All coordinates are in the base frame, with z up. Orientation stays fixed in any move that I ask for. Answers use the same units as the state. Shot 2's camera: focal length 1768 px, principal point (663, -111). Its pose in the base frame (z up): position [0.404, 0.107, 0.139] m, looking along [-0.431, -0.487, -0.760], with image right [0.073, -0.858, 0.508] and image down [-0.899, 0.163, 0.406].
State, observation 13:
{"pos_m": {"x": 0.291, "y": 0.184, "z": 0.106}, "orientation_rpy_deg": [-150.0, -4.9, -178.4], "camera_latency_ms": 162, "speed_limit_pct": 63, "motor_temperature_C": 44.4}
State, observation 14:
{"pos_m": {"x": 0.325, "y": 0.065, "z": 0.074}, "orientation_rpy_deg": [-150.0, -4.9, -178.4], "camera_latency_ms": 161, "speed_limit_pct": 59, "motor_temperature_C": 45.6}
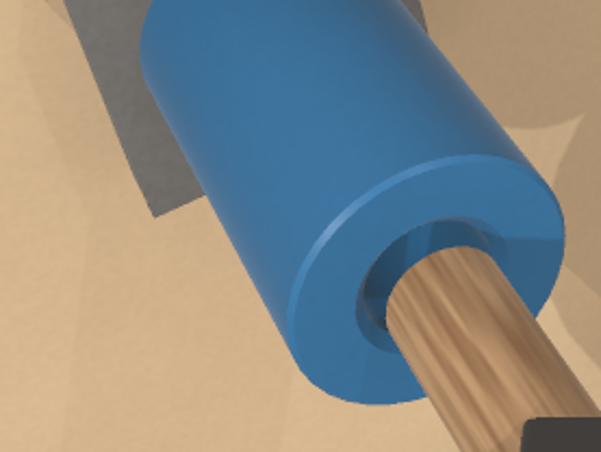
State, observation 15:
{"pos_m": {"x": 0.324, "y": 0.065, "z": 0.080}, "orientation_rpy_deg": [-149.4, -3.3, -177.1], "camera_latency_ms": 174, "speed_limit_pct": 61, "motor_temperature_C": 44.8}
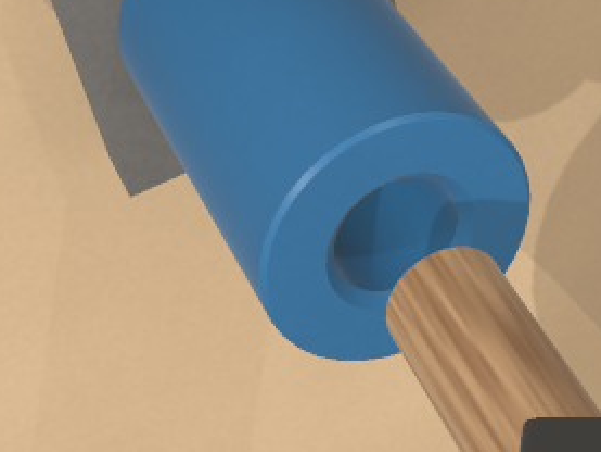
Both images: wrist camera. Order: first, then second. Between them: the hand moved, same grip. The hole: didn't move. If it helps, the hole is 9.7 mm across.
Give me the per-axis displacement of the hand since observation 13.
{"x": 0.033, "y": -0.119, "z": -0.026}

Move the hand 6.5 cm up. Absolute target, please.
{"x": 0.324, "y": 0.065, "z": 0.145}
